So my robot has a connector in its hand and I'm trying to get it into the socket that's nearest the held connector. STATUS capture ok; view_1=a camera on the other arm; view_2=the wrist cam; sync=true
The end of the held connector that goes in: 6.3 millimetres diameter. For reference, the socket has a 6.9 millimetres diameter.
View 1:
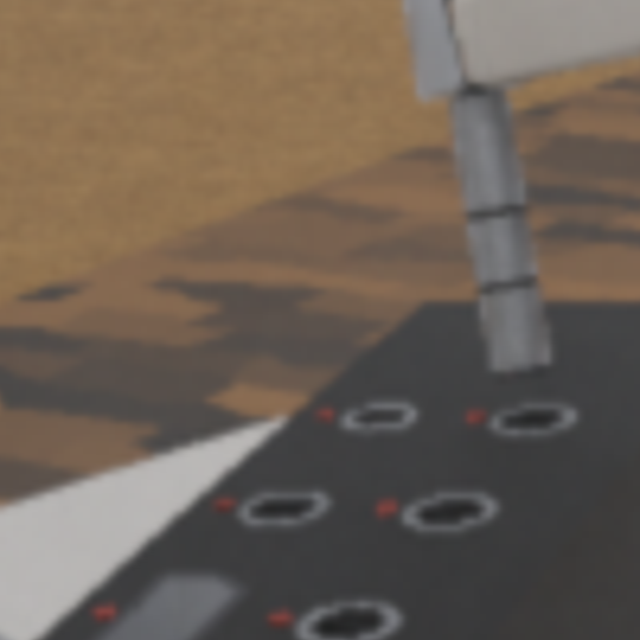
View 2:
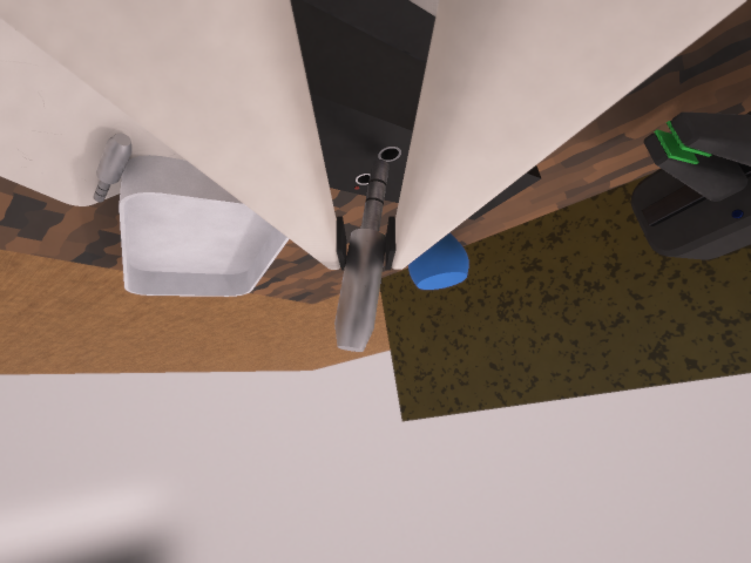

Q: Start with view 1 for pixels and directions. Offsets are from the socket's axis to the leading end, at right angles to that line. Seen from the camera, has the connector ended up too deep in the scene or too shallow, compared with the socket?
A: Too deep
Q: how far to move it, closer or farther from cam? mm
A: closer, 3.8 mm
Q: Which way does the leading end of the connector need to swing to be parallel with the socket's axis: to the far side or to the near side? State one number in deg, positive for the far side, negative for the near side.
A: 16
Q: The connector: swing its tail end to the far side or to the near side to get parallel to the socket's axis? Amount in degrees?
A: Near side, 16°
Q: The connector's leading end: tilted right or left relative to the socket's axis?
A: Right
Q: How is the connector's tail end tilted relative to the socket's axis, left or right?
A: Left
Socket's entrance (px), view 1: (533, 420)
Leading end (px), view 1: (522, 376)
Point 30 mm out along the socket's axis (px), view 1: (508, 132)
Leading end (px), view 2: (380, 163)
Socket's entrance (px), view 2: (389, 154)
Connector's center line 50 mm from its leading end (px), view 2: (359, 293)
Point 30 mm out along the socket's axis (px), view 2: (404, 226)
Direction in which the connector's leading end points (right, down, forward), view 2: [0.15, -0.92, 0.35]
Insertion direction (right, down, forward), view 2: [-0.15, -0.92, 0.35]
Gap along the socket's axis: 3.5 mm
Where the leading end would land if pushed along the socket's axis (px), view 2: (379, 155)
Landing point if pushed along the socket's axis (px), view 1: (525, 409)
